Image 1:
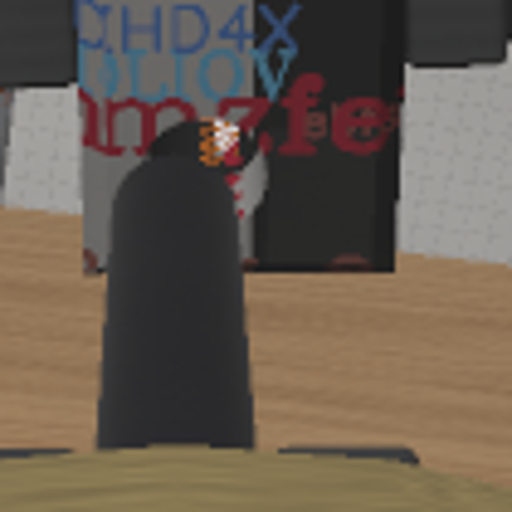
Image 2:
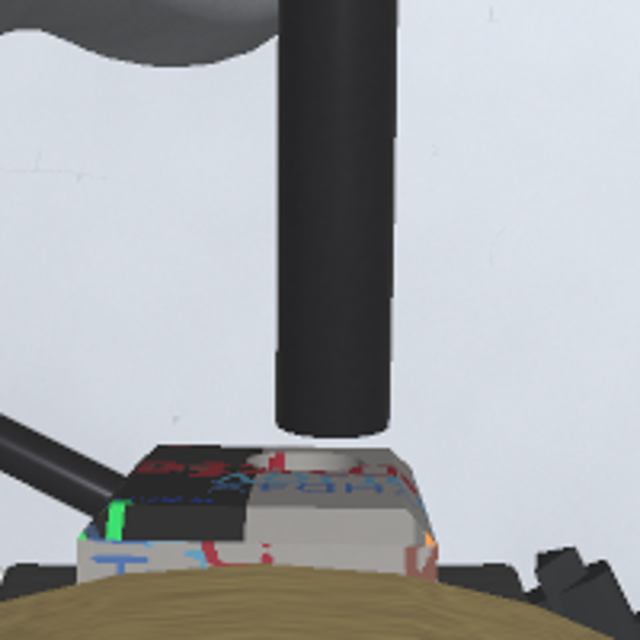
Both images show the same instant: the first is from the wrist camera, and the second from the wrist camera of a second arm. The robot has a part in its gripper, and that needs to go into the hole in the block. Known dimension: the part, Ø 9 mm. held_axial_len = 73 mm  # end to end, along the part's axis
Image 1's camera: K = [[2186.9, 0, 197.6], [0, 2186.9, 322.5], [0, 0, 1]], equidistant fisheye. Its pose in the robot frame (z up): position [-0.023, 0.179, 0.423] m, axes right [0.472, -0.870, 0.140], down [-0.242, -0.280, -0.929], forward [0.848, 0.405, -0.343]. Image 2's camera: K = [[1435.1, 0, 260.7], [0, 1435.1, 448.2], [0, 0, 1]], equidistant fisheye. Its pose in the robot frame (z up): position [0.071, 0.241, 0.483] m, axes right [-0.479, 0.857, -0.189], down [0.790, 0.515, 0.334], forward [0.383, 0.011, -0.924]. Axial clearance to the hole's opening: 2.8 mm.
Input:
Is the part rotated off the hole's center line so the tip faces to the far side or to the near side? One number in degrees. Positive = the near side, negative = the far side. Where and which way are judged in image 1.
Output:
-8
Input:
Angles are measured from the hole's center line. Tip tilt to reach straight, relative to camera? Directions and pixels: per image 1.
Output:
8° toward the camera.
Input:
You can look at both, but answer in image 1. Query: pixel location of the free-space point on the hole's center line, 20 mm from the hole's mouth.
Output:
(207, 321)
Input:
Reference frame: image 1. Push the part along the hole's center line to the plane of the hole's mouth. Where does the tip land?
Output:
(174, 195)
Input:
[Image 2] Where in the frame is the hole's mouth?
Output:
(305, 461)
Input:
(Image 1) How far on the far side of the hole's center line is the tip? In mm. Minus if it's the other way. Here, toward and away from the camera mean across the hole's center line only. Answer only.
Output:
1.6
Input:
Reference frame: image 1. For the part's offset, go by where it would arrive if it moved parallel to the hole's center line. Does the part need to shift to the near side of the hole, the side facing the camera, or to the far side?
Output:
near
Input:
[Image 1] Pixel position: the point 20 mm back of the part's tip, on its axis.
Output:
(175, 328)
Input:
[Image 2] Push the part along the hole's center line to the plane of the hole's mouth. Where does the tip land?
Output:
(331, 458)
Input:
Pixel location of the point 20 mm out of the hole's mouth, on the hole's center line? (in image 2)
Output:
(308, 203)
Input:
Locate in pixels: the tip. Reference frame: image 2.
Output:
(332, 423)
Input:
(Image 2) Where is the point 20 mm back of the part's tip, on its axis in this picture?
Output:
(336, 168)
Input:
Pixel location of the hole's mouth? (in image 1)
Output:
(203, 175)
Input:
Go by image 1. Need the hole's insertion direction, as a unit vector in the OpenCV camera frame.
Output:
[-0.01, -0.52, 0.85]
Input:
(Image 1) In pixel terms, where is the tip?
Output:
(174, 214)
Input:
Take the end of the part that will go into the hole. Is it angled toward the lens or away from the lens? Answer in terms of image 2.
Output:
Away from the lens
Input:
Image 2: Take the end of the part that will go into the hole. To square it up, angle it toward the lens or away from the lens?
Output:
Toward the lens
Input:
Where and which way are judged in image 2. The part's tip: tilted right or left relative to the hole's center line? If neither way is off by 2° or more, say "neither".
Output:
neither
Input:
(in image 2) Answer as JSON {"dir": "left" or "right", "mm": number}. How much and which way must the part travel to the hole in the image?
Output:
{"dir": "left", "mm": 2.1}
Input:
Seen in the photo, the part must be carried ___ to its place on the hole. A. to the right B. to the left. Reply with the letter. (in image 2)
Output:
B
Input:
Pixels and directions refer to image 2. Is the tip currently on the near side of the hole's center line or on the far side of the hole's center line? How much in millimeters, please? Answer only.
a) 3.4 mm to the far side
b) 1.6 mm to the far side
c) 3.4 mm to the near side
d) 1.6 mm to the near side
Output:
b
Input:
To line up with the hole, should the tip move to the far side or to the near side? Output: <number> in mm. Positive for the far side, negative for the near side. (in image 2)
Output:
-1.6
